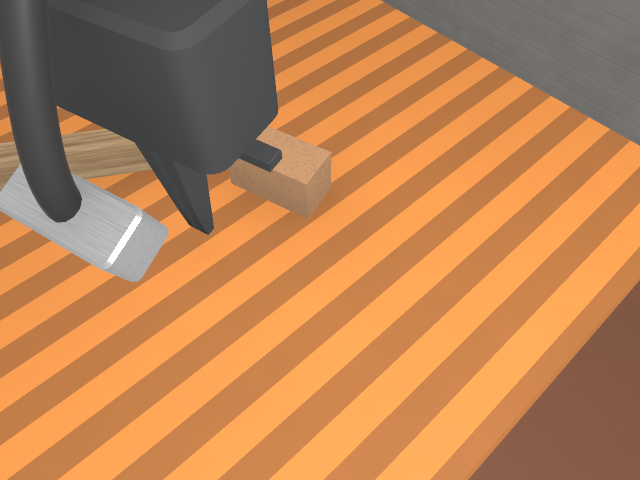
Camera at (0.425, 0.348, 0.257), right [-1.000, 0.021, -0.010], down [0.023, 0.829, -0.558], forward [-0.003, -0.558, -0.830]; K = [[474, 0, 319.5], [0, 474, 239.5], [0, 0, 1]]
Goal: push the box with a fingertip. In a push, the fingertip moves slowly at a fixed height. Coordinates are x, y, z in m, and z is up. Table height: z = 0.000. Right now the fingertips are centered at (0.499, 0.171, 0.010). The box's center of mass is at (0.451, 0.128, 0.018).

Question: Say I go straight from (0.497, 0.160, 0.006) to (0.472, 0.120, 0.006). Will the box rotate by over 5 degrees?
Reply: Yes.
